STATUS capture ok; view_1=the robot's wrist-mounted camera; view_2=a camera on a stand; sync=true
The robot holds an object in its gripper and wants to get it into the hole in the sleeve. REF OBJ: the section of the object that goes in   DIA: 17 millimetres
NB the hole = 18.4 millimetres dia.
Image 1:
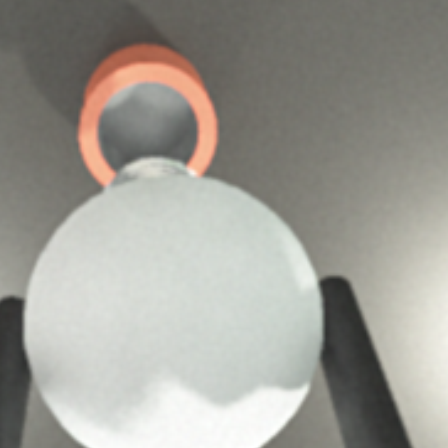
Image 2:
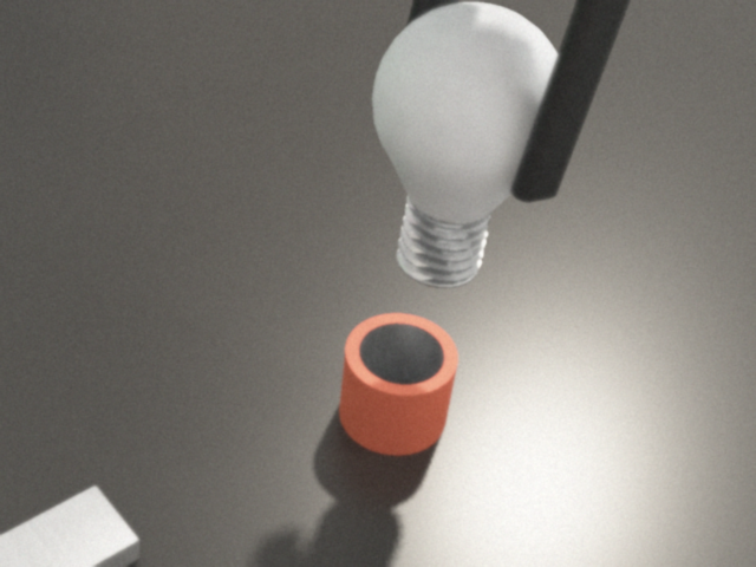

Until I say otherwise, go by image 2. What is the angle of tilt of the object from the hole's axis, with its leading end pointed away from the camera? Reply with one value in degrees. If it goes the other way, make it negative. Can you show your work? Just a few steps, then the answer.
If it were straight, the object would be seen about 49° from end-on
It's seen about 52° from end-on
Its tail end leans 52 - 49 = 3° farther from the camera, so its leading end points closer to the camera
Final answer: -3

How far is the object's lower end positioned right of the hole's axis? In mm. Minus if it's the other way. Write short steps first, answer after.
Leading end at (437, 263), hole at (401, 353)
Gap along the axis ≈ 23.7 mm
Pushed straight in, it lands at (423, 345)
Its miss has a component of 20.7 px right
Scale that way ≈ 4.7 px/mm
Offset = 20.7 / 4.7 = 4.4 mm
Final answer: 4.4

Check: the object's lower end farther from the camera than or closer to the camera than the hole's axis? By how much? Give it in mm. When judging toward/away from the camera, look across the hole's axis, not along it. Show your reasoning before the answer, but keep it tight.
Image 2: leading end at (437, 263), hole at (401, 353)
Image 1: leading end at (153, 207), hole at (147, 134)
Let g be the gap along the axis, d the offset away from image 2's camera, and s the offset to the right in image 2
s ≈ 4.4 mm
In image 2 it looks 18.8 mm out along the axis: 0.7 g + 0.71 d - 0.01 s = 18.8
In image 1 it looks -0.4 mm across the axis (right is positive): 0.77 d - 0.64 s = -0.4
Solving: g = 23.7 mm, d = 3.1 mm
Final answer: 3.1 mm farther

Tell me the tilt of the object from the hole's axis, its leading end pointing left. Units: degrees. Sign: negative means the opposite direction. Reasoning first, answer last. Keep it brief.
Leading end at (437, 263)
50 mm back along its center line: (481, 43)
If it were straight, that would be at (472, 49)
The difference has a component of 8.0 px right
At about 5.74 px/mm, that's 8.0 / 5.74 = 1.4 mm
Its tail end leans asin(1.4 / 50) = 2° that way, so its leading end points left
Final answer: 2
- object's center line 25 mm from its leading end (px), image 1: (164, 278)
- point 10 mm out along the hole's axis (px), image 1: (149, 149)
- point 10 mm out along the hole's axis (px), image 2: (406, 319)
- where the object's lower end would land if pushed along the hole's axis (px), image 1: (149, 164)

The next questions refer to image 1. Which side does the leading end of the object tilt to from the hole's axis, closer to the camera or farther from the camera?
closer

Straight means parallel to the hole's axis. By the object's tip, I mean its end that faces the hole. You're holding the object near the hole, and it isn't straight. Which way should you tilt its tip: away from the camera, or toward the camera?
away
